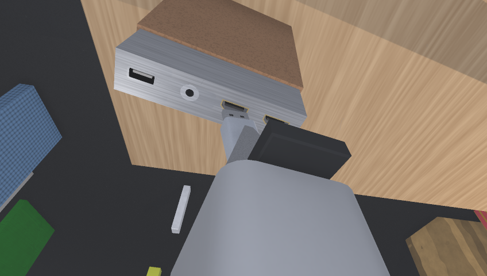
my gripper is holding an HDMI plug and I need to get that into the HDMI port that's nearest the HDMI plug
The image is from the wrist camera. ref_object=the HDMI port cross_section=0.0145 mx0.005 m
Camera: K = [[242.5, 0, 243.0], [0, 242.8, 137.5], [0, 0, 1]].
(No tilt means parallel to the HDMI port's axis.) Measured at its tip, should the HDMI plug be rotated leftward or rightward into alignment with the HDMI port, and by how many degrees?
Rightward, 16°

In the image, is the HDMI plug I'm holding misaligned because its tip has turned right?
No

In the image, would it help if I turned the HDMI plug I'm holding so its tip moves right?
Yes

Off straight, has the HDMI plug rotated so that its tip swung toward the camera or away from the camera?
Toward the camera

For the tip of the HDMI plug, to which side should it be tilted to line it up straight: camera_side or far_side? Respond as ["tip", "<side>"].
["tip", "far_side"]
